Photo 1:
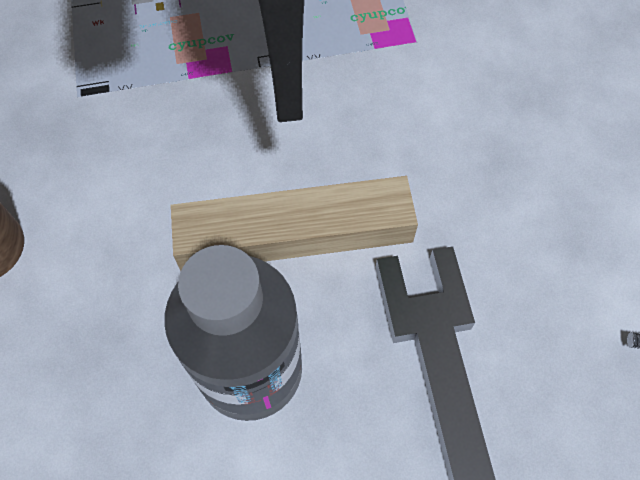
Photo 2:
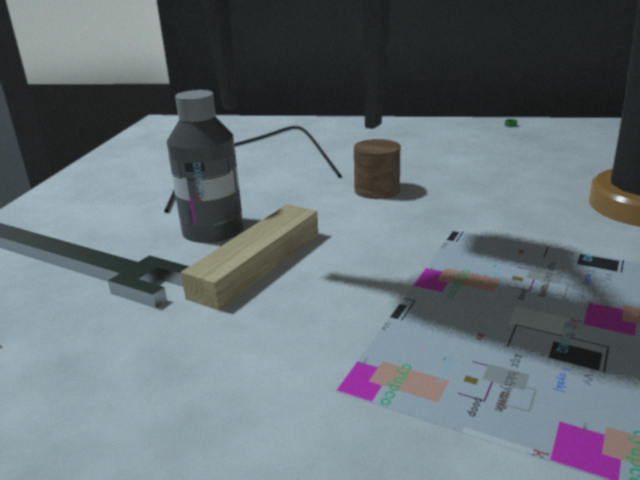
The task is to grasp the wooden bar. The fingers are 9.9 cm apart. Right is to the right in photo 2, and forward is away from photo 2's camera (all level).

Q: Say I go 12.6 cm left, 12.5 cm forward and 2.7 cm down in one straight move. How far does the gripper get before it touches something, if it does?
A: About 6.1 cm
